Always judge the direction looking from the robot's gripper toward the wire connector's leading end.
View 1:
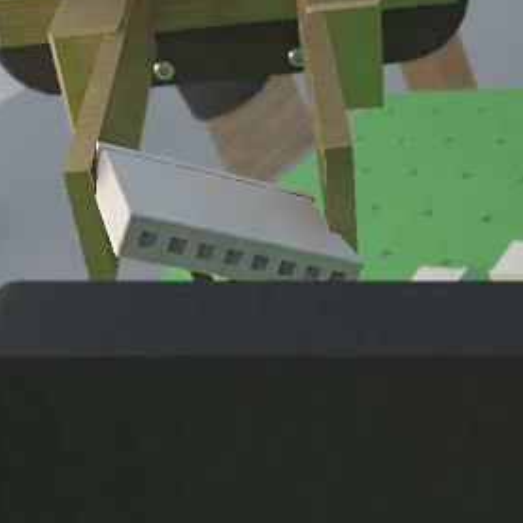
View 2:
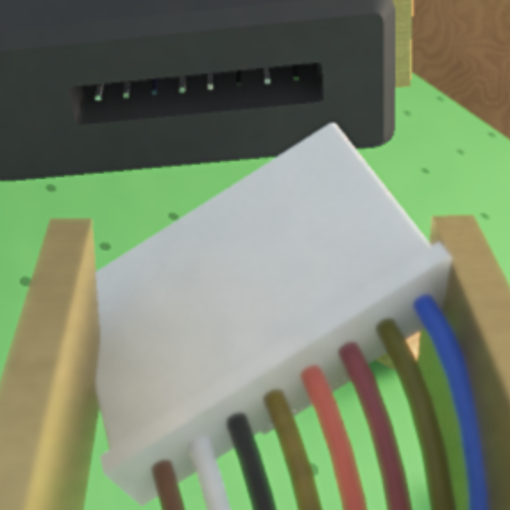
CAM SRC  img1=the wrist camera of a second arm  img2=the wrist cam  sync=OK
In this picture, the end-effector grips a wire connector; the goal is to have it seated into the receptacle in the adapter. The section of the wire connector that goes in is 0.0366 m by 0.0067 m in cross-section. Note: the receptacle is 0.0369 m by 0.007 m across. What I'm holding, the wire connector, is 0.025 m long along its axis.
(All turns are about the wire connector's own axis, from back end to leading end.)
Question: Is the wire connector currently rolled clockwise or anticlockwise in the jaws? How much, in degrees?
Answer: 27 degrees anticlockwise

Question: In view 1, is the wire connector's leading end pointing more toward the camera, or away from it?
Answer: Toward

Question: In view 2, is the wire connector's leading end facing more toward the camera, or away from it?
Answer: Away
